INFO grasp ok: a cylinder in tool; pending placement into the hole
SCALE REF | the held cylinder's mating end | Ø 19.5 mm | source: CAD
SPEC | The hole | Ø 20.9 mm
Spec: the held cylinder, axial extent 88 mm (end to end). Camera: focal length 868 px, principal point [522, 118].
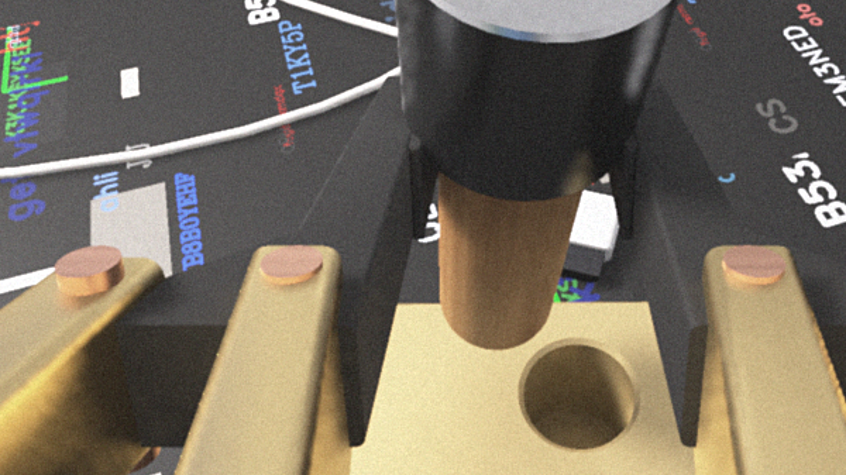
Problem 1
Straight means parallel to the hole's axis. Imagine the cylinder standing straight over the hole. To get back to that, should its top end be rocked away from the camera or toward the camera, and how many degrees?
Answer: Away from the camera, 10 degrees.

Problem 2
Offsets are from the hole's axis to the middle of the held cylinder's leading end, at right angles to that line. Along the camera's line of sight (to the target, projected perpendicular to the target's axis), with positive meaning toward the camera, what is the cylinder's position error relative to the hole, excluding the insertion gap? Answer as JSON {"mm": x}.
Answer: {"mm": -6.3}

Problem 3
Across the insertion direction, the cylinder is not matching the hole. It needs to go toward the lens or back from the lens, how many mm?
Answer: Toward the lens, 6.3 mm.

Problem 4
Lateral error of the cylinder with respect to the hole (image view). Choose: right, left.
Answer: Left

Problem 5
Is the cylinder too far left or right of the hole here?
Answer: left

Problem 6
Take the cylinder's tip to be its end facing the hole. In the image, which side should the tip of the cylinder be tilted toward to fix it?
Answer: Right

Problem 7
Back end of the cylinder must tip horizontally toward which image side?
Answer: Left
